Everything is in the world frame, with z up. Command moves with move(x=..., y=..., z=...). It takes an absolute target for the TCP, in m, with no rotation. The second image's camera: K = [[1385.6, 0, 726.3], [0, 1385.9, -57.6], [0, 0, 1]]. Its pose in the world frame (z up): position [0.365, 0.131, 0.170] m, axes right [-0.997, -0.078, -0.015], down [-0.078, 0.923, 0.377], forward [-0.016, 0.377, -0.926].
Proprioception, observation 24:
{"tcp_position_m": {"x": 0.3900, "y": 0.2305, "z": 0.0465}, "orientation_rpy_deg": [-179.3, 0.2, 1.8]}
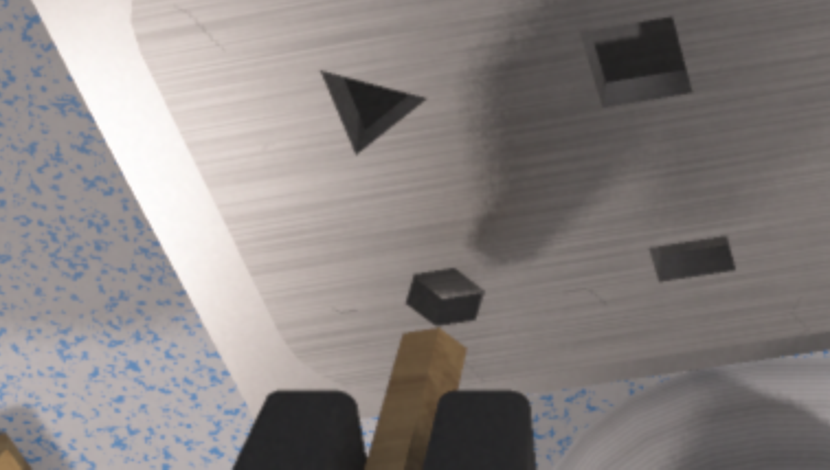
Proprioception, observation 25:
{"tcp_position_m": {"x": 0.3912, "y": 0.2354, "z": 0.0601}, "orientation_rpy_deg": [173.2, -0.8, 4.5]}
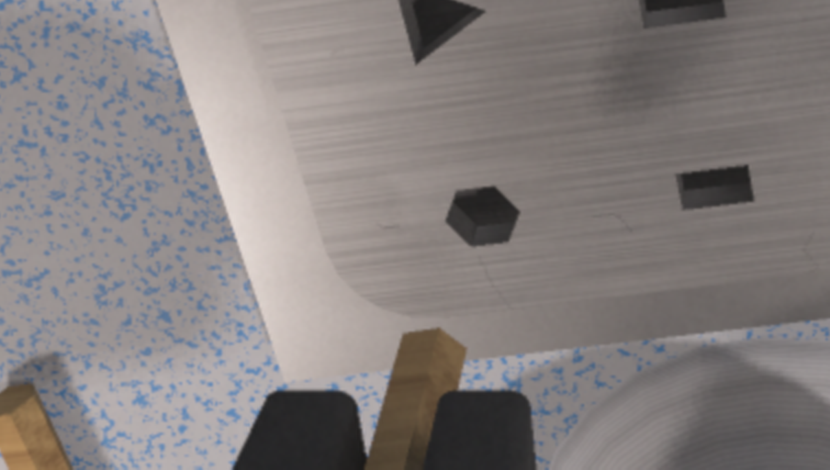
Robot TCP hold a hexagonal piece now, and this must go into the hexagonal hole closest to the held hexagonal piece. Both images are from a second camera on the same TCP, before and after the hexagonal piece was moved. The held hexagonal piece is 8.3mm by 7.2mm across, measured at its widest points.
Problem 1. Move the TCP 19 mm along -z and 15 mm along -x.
move(x=0.3762, y=0.2354, z=0.0411)
